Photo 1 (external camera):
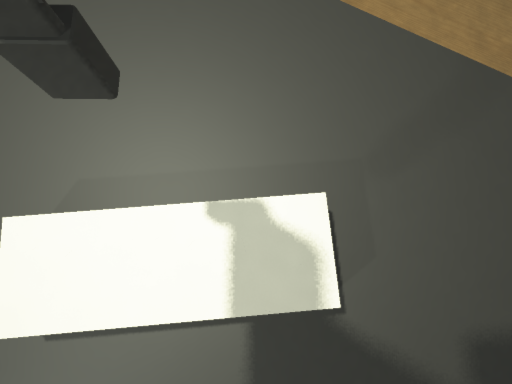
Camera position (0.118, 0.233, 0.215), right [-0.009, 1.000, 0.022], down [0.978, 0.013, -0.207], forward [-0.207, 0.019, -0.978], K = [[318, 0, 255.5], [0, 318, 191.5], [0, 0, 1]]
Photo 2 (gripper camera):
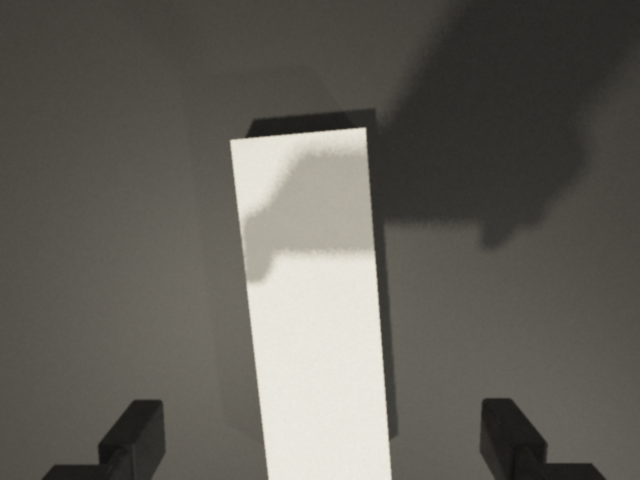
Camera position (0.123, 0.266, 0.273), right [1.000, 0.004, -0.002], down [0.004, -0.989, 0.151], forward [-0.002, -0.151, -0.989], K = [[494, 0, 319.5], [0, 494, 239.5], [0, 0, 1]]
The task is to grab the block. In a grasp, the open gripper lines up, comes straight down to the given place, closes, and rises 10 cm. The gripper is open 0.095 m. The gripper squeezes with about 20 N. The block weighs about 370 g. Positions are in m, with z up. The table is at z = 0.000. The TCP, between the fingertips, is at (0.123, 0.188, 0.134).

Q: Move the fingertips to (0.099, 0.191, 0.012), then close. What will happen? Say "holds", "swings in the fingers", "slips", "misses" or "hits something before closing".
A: hits something before closing

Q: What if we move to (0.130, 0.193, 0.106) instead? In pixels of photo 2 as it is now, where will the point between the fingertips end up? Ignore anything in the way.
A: (340, 373)

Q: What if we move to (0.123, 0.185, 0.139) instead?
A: (322, 442)

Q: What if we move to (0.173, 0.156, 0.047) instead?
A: (423, 393)

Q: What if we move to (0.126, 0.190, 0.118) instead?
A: (330, 394)

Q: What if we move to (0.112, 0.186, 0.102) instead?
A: (291, 385)

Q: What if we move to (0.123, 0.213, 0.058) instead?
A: (322, 284)

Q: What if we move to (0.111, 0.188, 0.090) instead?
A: (289, 366)
